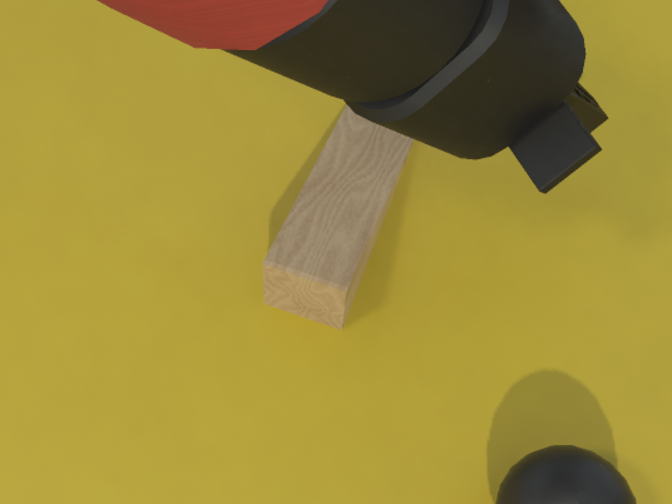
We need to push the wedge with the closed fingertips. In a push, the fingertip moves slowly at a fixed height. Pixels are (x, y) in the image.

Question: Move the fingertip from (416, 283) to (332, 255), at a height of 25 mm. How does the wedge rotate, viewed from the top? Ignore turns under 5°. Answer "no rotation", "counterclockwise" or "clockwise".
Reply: clockwise
